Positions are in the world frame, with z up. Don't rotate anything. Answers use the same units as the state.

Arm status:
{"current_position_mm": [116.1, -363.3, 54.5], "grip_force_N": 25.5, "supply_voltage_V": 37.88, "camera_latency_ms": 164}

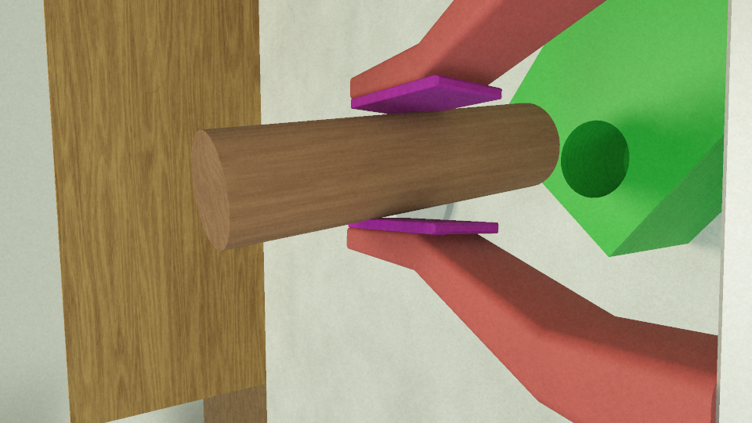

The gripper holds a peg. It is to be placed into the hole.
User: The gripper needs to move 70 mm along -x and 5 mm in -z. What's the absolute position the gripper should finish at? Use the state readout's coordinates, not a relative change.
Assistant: [46.1, -363.3, 49.5]
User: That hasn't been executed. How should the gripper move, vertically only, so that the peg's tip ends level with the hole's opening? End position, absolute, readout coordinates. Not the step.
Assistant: [116.1, -363.3, 30.1]
